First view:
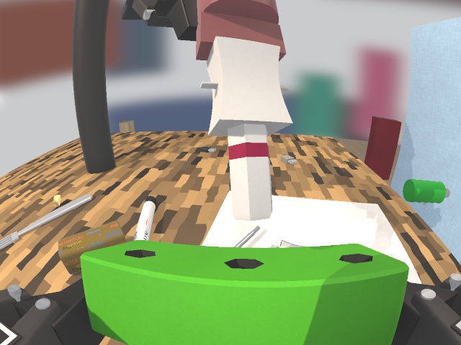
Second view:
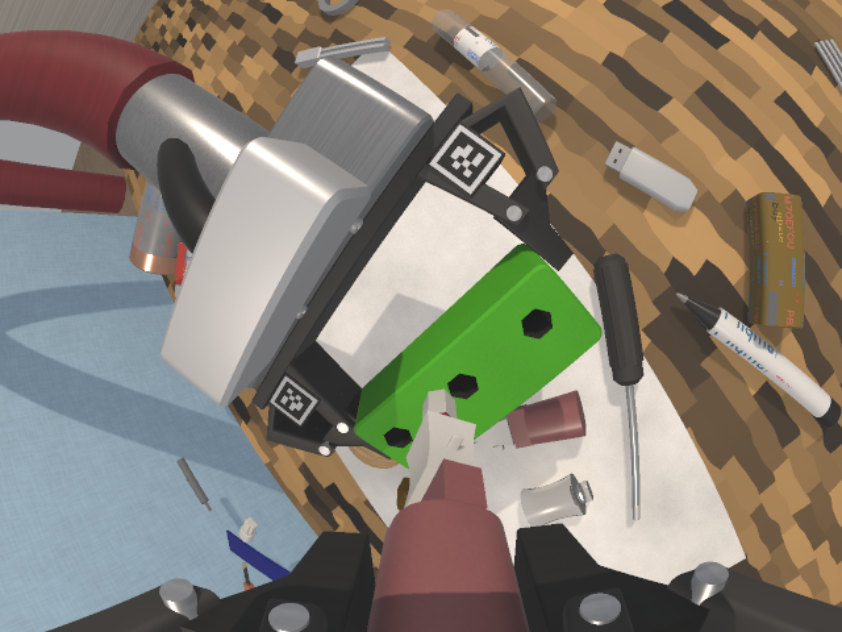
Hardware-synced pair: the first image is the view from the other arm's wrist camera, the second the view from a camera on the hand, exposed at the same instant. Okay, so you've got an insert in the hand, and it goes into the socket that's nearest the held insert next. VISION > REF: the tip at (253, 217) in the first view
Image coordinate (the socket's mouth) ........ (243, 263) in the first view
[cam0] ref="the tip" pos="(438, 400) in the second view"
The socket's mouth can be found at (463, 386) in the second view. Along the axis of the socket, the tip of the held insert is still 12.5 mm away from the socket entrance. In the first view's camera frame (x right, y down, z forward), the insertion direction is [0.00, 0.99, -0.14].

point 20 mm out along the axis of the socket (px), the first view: (244, 184)
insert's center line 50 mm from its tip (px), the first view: (237, 19)
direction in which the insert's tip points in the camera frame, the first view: [0.06, 1.00, -0.06]
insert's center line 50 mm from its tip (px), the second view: (443, 550)
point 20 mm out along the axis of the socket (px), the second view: (470, 429)
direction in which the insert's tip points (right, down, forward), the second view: [0.02, -0.33, 0.94]
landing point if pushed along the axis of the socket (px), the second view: (437, 375)
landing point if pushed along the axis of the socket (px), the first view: (252, 274)

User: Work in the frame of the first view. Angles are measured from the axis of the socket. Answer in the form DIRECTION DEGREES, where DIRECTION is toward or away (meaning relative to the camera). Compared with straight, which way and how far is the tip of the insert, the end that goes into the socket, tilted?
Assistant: away 5

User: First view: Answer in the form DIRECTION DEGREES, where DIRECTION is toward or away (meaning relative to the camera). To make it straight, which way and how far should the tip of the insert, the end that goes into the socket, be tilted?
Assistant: toward 5

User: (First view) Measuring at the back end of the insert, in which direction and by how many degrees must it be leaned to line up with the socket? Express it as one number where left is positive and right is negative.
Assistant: -3°

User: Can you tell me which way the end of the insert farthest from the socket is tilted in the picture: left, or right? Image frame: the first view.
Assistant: Left

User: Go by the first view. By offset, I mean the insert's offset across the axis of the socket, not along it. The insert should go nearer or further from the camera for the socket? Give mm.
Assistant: Further, 8.9 mm.

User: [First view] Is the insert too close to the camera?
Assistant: Yes.
